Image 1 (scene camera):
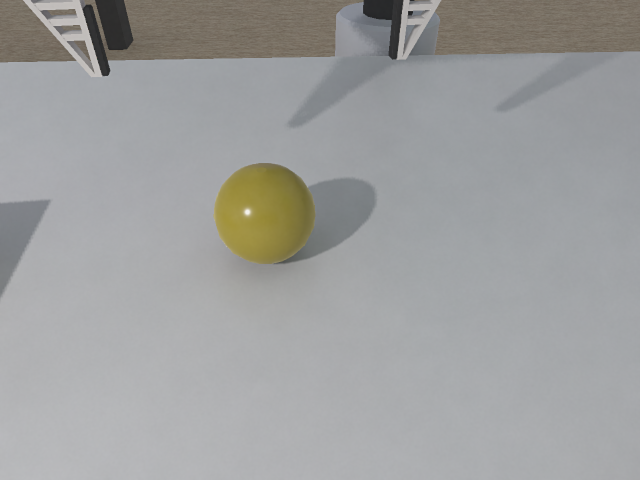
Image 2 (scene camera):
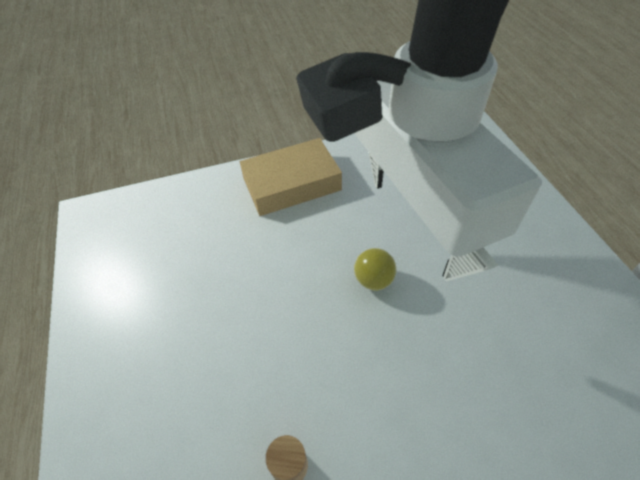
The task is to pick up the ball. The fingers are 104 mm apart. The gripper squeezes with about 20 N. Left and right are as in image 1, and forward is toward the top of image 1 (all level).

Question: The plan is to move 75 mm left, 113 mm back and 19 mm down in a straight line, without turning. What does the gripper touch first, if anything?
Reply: Nothing
